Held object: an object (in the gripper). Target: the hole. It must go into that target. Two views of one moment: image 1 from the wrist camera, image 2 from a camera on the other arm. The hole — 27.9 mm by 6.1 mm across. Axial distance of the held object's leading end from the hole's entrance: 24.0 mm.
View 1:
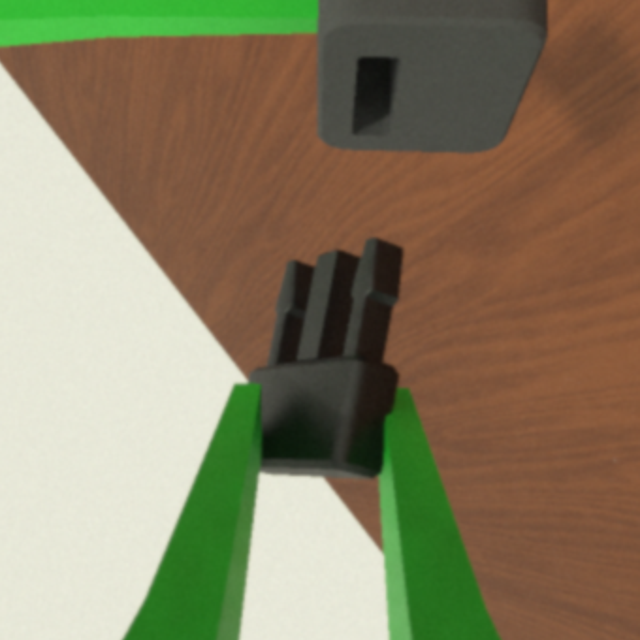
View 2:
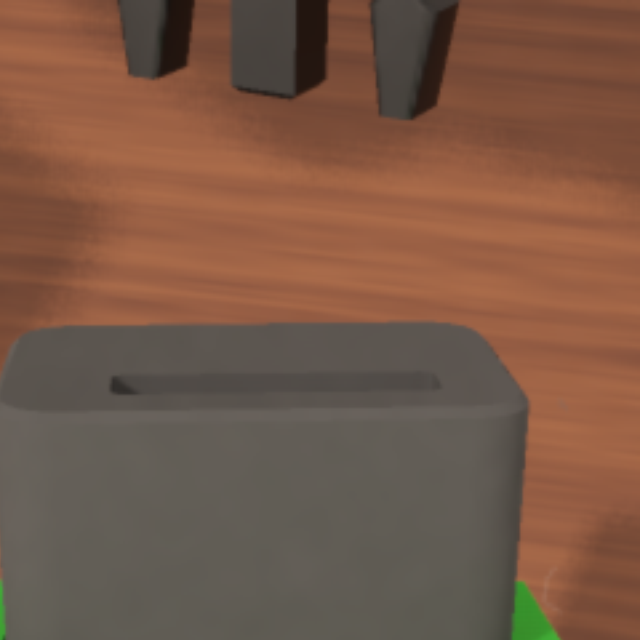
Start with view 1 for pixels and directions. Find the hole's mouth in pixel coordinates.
(374, 99)
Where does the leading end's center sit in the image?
(342, 255)
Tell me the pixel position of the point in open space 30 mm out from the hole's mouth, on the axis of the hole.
(370, 296)
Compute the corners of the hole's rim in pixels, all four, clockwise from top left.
(357, 56), (402, 57), (389, 136), (351, 135)
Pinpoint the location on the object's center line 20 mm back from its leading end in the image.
(316, 389)
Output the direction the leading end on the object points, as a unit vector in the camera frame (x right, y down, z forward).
[0.19, -0.97, 0.14]
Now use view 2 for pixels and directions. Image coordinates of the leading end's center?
(278, 89)
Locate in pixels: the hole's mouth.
(275, 382)
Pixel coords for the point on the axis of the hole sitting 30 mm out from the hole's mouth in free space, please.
(277, 1)
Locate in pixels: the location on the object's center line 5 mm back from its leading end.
(279, 20)
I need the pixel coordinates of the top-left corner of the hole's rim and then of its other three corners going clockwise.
(111, 375), (433, 371), (444, 390), (108, 394)
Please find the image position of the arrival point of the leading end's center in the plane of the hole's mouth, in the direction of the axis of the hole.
(276, 396)
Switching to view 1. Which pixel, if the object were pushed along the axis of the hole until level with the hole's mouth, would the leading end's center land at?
(346, 98)
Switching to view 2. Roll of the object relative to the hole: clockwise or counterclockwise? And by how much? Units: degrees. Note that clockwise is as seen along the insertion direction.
31.8° clockwise
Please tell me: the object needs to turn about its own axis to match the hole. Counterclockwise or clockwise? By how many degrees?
31.8° counterclockwise
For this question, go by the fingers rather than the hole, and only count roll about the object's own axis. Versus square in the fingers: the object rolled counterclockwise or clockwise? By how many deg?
31.8° clockwise
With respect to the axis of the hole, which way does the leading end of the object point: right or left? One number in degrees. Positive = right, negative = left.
-0.6
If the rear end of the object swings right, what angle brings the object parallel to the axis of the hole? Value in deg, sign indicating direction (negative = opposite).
-0.6
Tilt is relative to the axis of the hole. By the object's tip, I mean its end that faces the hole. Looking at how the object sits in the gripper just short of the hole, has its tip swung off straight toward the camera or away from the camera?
Its tip has swung 9.1° away from the camera.
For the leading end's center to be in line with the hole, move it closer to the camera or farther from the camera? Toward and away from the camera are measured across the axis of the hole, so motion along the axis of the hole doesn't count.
Farther
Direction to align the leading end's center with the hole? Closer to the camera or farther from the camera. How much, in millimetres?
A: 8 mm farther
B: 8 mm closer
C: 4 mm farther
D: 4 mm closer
C
